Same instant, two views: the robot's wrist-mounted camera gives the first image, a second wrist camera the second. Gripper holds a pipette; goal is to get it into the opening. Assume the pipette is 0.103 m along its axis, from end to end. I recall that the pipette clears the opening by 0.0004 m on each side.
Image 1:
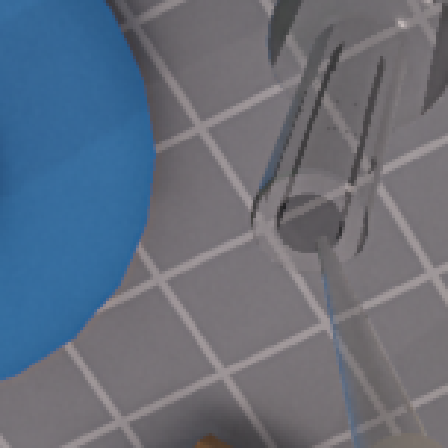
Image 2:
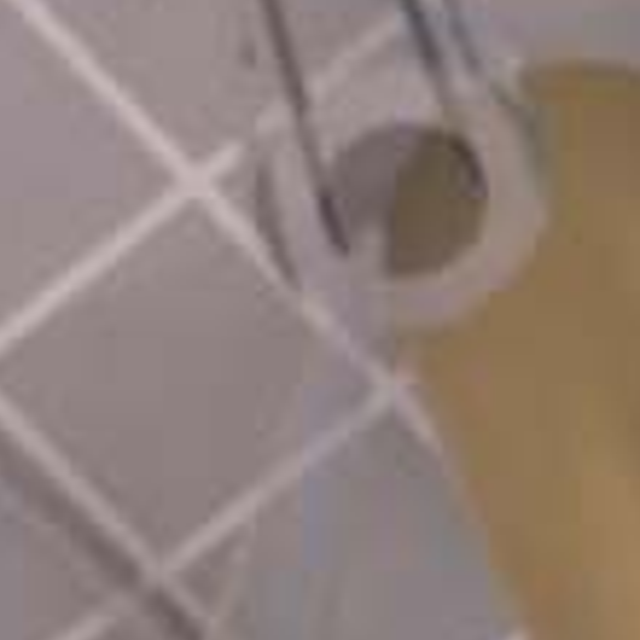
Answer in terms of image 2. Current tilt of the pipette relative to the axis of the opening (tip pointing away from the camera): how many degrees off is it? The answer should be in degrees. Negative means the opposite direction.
-2
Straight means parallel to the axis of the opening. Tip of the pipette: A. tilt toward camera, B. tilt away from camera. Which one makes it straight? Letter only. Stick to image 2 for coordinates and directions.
B
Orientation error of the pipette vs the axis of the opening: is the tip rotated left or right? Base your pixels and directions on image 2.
Right
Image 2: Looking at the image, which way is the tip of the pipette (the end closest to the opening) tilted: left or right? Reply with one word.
right
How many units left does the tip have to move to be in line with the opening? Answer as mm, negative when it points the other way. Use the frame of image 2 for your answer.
-1.8
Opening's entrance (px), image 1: (309, 223)
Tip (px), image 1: (322, 241)
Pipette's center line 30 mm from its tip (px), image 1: (369, 383)
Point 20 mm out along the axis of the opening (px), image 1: (279, 323)
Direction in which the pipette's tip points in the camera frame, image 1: [-0.27, -0.24, 0.93]
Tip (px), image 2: (370, 238)
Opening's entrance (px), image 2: (403, 200)
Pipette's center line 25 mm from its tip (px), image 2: (283, 599)
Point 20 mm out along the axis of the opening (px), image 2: (477, 423)
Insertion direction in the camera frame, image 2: [-0.01, -0.30, 0.95]
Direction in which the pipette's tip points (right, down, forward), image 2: [0.24, -0.40, 0.88]
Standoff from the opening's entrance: 3.4 mm
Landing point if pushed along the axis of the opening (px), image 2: (359, 204)
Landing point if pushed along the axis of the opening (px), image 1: (326, 226)
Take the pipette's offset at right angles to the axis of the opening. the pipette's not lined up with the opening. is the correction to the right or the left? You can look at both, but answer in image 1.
to the left
